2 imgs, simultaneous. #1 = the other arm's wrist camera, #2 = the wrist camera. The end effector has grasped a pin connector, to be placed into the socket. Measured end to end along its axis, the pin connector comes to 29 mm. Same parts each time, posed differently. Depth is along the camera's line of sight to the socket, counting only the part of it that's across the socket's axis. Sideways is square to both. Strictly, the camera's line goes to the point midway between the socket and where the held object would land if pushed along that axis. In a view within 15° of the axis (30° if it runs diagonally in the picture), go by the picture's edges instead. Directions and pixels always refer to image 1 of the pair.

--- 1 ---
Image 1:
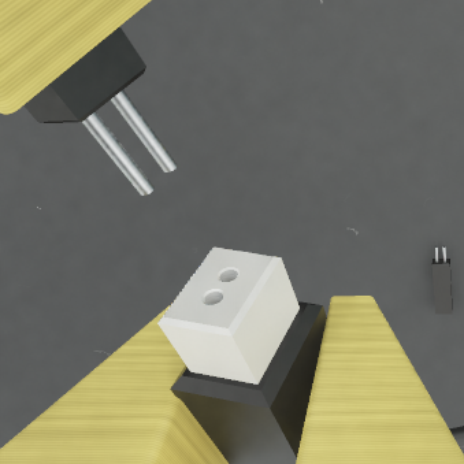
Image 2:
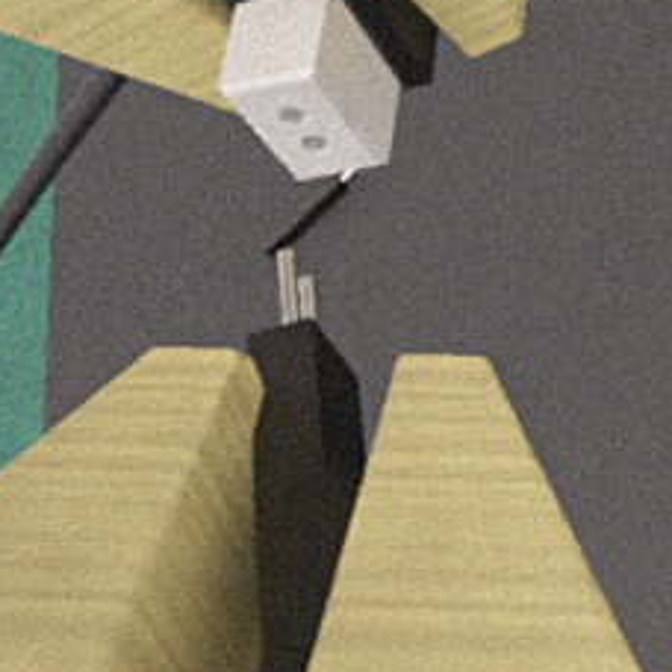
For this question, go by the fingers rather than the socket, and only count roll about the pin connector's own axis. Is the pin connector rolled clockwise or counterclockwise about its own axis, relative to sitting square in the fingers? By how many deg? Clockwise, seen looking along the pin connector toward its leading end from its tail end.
counterclockwise, 9°

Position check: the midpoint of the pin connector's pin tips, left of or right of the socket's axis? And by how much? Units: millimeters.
left, 0.4 mm

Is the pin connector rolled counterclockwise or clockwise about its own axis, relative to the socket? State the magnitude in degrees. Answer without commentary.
clockwise, 6°
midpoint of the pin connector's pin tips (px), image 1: [159, 179]

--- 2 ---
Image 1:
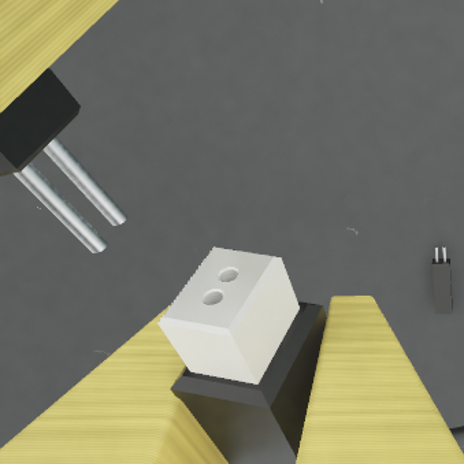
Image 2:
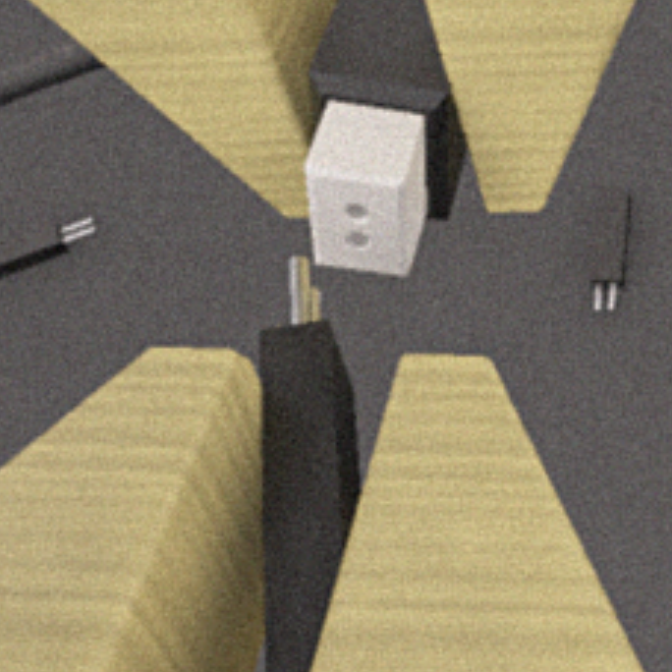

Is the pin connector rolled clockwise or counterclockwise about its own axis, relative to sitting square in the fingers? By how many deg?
0°

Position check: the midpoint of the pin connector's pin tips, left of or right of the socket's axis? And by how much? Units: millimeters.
left, 4.5 mm

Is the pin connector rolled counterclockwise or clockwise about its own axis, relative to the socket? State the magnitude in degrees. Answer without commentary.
counterclockwise, 9°
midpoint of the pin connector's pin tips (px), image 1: [110, 233]

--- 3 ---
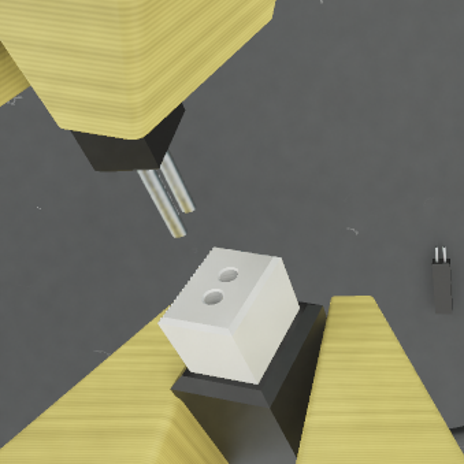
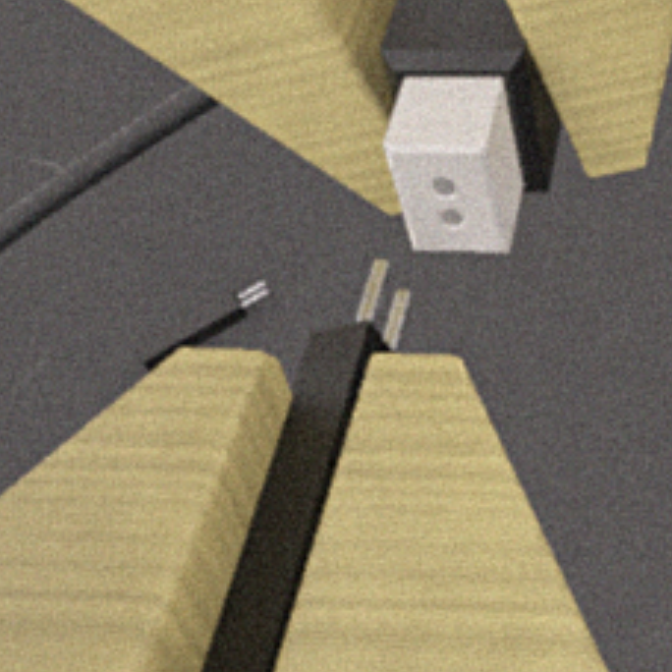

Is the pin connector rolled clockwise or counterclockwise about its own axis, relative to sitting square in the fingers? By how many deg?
counterclockwise, 19°

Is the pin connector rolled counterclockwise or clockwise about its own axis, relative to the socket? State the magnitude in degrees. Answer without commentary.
counterclockwise, 17°
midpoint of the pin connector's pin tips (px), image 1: [184, 220]
